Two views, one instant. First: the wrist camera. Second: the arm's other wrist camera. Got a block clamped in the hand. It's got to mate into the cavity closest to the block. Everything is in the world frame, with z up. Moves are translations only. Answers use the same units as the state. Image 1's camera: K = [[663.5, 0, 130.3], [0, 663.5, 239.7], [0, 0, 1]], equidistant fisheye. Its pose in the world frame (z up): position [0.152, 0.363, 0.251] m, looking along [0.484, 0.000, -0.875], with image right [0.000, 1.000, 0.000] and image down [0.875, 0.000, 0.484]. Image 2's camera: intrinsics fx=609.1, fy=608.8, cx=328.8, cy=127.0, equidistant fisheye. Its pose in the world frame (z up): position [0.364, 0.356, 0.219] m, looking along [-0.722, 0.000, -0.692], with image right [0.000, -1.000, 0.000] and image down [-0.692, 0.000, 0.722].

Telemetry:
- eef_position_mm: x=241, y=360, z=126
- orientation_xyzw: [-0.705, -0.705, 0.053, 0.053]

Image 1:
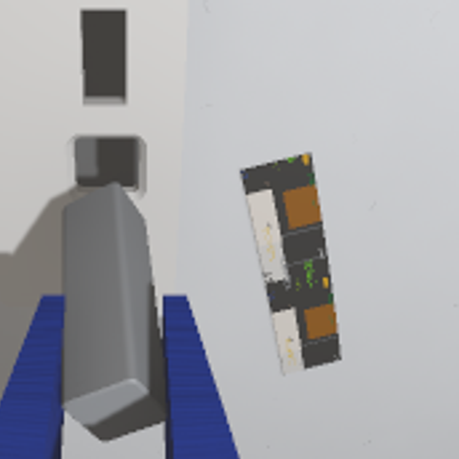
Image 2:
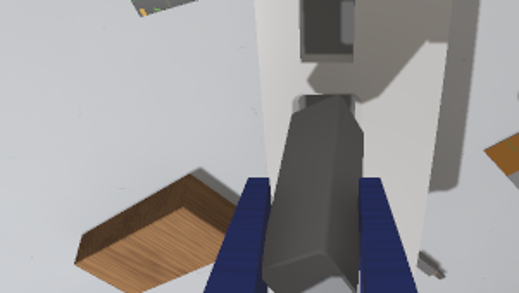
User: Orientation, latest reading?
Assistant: [-0.705, -0.705, 0.053, 0.053]
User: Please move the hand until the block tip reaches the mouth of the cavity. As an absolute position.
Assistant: x=232, y=360, z=116
